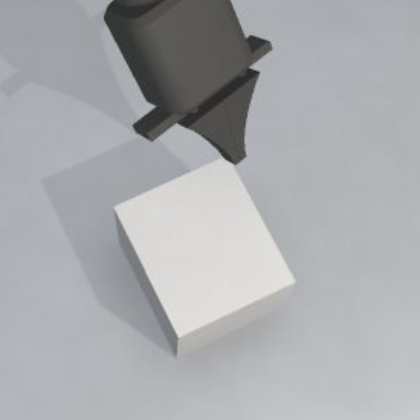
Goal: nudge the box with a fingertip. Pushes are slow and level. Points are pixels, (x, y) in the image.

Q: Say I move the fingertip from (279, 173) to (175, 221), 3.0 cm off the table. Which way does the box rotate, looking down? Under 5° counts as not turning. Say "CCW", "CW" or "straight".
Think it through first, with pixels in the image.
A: In the image, it goes mostly left.
The center of mass is at (200, 261).
The push's line passes above the center of mass.
Pushing left, above the center of mass, turns it counterclockwise.
Answer: CCW
